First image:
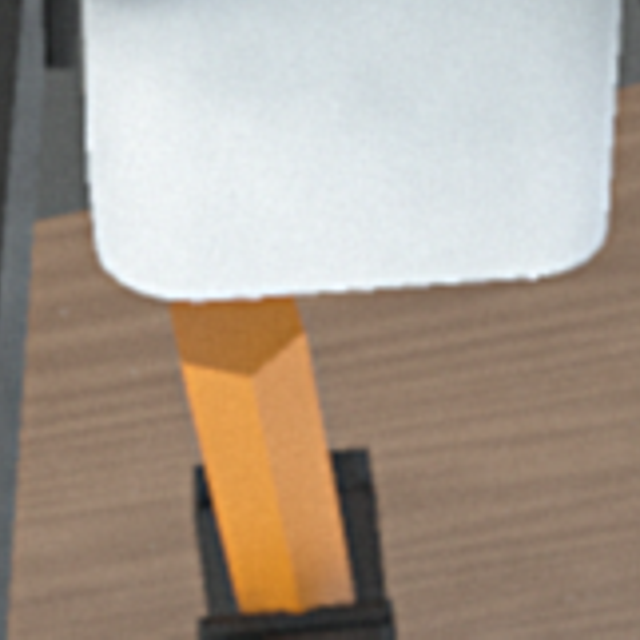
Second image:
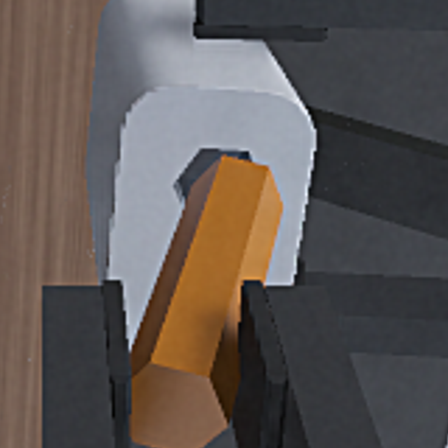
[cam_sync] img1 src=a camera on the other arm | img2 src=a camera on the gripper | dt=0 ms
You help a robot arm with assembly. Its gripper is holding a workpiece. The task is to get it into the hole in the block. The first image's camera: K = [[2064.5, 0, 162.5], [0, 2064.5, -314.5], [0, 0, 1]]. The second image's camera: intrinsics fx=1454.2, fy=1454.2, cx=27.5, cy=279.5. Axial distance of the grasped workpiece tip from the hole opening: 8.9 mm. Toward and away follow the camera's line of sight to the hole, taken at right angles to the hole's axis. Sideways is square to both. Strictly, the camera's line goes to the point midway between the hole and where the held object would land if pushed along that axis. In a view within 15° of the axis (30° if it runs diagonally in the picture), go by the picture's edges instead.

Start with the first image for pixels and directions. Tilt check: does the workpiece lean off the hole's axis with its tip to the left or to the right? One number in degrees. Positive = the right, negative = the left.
-7

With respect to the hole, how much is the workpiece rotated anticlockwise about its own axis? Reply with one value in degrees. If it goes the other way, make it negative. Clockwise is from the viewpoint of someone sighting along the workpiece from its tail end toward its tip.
-4

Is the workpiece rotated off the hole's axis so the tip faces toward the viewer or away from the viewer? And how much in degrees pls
Toward, 16°

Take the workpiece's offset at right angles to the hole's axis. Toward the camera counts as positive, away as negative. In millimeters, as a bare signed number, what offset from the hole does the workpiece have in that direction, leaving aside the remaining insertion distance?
1
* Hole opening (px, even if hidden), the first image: (265,205)
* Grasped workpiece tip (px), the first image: (235,318)
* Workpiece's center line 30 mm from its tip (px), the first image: (285,554)
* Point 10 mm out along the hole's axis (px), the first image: (266,323)
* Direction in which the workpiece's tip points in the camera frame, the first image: [-0.16, -0.81, -0.57]
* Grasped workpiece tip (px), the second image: (237,196)
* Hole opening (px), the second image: (219,188)
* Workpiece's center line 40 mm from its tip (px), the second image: (173,401)
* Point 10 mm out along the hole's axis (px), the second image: (230,218)
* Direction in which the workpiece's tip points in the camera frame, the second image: [0.26, -0.51, 0.82]
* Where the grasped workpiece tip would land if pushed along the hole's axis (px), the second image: (227,170)
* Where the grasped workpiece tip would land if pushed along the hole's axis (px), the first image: (234,213)
